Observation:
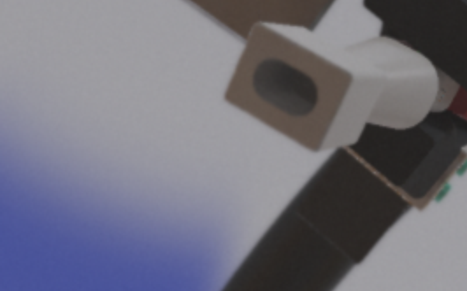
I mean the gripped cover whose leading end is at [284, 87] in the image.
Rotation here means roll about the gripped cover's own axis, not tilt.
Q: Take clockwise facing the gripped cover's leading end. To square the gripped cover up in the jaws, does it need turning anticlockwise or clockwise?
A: Clockwise
